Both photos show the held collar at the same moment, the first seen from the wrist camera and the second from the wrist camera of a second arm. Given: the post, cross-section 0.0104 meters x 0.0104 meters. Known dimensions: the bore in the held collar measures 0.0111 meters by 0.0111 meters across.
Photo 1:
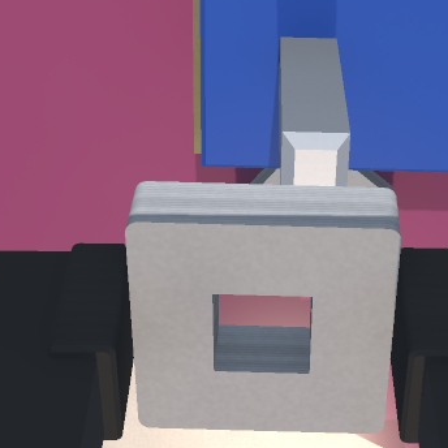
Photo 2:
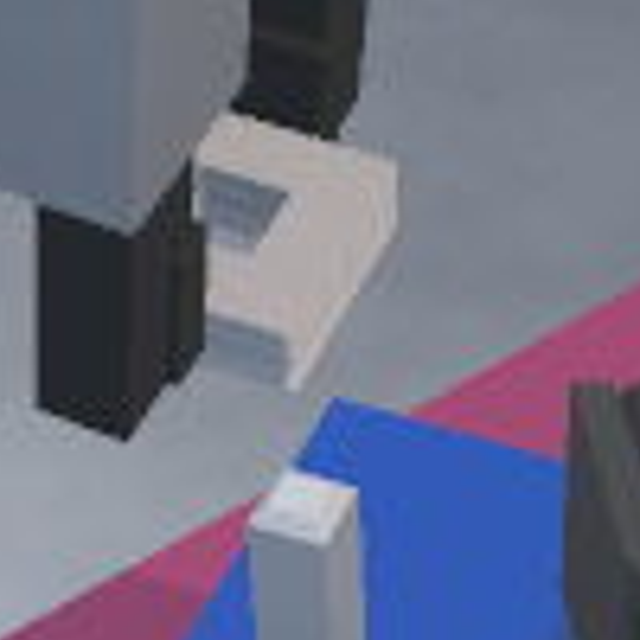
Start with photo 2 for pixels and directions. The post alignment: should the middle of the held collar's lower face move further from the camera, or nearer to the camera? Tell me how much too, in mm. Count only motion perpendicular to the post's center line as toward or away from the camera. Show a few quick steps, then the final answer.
Photo 2: leading end at (224, 267), post at (301, 494)
Photo 1: leading end at (264, 289), post at (315, 169)
Let g be the gap along the axis, d the offset away from photo 2's camera, and s the offset to the right in photo 2
s ≈ -6.7 mm
In photo 2 it looks 25.4 mm out along the axis: 0.7 g + 0.72 d + 0.01 s = 25.4
In photo 1 it looks -7.1 mm across the axis (right is positive): 0.93 d + 0.37 s = -7.1
Solving: g = 41.5 mm, d = -5.0 mm
So: Further, 5.0 mm
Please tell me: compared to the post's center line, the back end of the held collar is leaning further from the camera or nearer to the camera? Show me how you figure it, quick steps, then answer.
Leading end at (224, 267)
10 mm back along its center line: (224, 200)
If it were straight, that would be at (218, 197)
The difference has a component of 3.7 px nearer to the camera
At about 5.87 px/mm, that's 3.7 / 5.87 = 0.6 mm
Its back end leans asin(0.6 / 10) = 3° that way, so its leading end points further from the camera
So: Nearer
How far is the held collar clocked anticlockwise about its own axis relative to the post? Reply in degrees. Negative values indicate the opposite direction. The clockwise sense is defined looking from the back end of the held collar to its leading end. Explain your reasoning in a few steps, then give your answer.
Across its leading end, its midline runs from (105, 228) to (347, 306)
Matched to the post, that would run from (106, 228) to (347, 307)
So it's rolled about 1° anticlockwise
So: 1
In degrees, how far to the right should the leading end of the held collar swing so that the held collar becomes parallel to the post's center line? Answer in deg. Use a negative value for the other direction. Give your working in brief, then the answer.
Leading end at (224, 267)
10 mm back along its center line: (224, 200)
If it were straight, that would be at (218, 197)
The difference has a component of 5.9 px to the right
At about 9.27 px/mm, that's 5.9 / 9.27 = 0.6 mm
Its back end leans asin(0.6 / 10) = 3° that way, so its leading end points to the left
So: 3
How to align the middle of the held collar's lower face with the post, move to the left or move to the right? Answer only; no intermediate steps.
Right
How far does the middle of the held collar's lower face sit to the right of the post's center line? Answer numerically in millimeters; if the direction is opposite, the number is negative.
-6.7
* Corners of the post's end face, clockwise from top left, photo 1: (295, 149), (337, 150), (335, 188), (293, 187)
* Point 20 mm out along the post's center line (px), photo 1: (319, 231)
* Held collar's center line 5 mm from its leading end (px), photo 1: (263, 314)
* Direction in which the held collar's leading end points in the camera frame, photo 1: [0.01, -0.58, 0.82]
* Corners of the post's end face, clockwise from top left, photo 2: (288, 470), (335, 483), (314, 519), (266, 505)
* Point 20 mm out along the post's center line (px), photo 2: (292, 374)
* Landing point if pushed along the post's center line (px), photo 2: (248, 528)
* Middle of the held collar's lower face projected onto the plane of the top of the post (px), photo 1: (266, 146)
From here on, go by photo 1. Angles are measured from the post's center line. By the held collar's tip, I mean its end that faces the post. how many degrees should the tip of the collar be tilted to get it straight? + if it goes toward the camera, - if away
-5°
